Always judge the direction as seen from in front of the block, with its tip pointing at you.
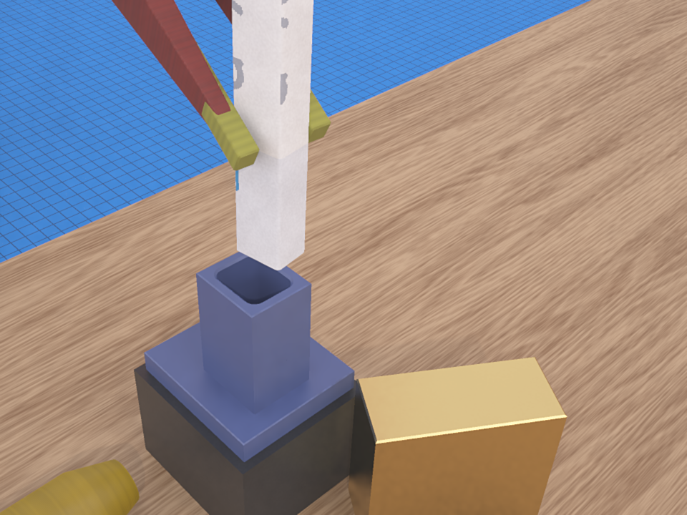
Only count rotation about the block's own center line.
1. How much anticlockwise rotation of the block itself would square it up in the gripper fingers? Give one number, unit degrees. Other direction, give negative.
+19
